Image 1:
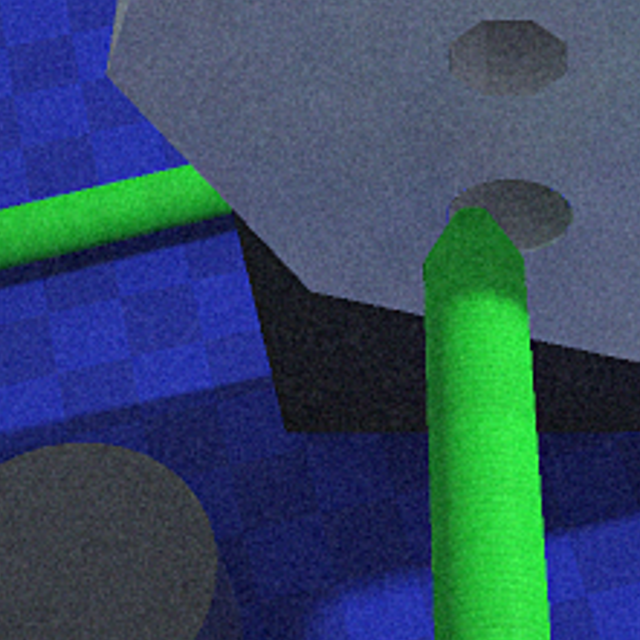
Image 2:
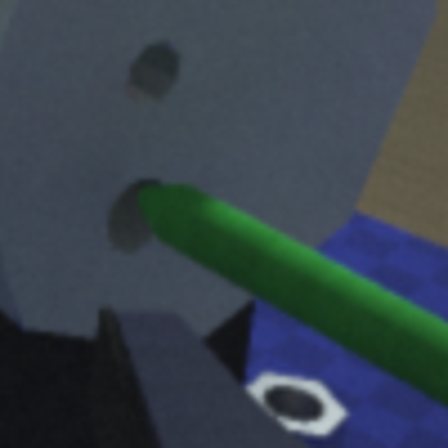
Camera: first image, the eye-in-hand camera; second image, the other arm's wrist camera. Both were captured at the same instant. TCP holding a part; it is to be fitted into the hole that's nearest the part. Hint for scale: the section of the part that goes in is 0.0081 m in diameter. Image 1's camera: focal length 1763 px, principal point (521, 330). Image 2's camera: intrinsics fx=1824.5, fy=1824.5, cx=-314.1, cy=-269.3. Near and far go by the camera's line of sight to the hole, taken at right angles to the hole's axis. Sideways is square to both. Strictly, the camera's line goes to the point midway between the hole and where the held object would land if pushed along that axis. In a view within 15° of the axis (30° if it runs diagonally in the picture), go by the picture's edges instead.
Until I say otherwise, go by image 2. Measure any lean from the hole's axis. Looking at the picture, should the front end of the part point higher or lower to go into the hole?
higher

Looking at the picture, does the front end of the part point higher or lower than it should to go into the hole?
lower

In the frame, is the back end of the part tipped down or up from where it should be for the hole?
up

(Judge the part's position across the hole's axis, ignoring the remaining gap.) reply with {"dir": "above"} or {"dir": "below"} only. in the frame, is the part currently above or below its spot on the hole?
{"dir": "above"}

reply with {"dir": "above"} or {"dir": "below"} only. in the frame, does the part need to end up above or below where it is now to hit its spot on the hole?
{"dir": "below"}

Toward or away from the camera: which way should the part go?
Away from the camera

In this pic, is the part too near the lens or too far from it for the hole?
Too near
